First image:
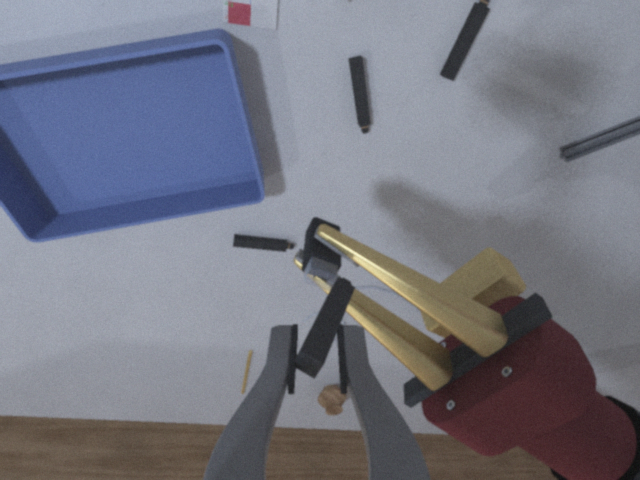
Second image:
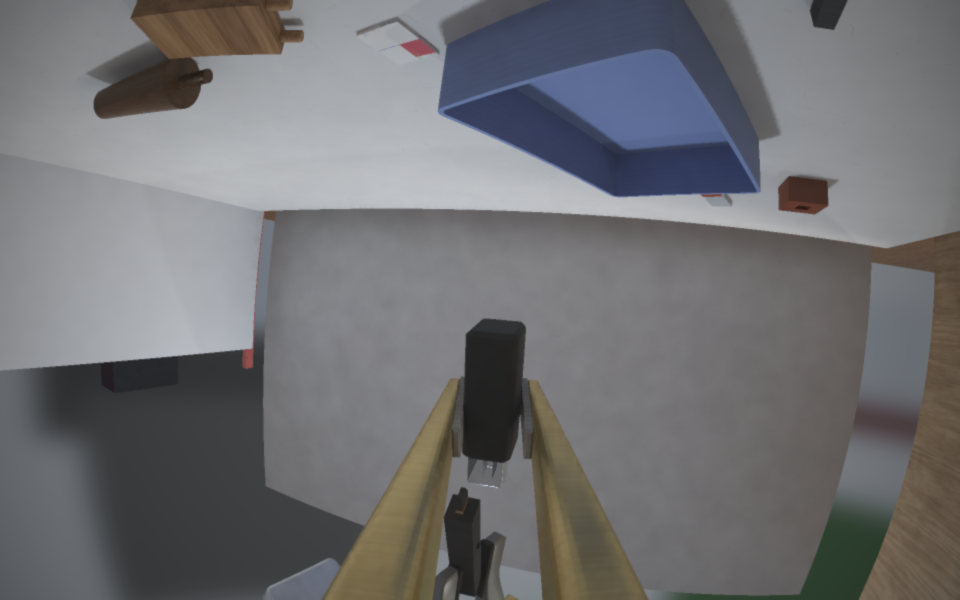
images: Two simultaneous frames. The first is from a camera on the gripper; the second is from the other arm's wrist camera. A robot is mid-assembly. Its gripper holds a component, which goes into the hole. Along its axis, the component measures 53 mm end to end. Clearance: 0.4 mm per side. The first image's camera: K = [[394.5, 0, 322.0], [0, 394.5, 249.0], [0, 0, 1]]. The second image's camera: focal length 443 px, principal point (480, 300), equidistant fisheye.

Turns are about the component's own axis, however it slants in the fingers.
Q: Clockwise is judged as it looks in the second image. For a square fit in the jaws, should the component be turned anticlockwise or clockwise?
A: Clockwise

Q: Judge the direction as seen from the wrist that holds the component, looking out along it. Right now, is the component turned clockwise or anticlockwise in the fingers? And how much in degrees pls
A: 24 degrees clockwise
